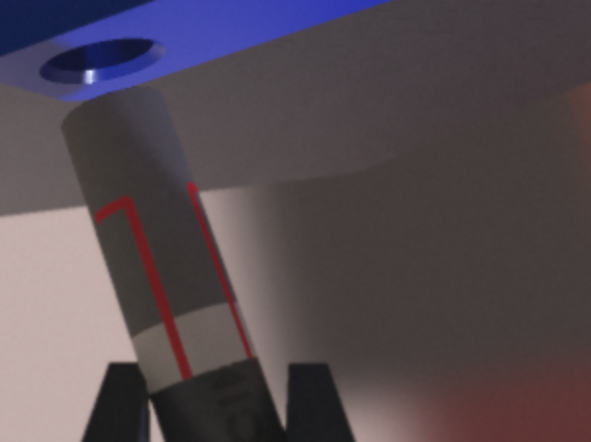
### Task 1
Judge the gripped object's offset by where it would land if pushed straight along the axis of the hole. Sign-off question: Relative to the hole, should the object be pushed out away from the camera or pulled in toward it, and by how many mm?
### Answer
Out away from the camera, 3.0 mm
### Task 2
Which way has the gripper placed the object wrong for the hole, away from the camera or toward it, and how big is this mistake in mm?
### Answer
Toward the camera, 3.0 mm.
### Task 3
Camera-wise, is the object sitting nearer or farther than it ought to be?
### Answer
nearer
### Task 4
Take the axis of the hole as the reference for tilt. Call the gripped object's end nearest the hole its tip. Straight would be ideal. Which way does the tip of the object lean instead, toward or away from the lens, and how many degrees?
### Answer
Away from the lens, 7°
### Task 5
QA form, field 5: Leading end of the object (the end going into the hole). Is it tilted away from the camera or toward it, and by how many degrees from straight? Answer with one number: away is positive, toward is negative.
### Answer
7°
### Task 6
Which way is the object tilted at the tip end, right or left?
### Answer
Left
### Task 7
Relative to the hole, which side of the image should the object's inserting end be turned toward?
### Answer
Right
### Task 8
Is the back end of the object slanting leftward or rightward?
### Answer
It slants rightward.
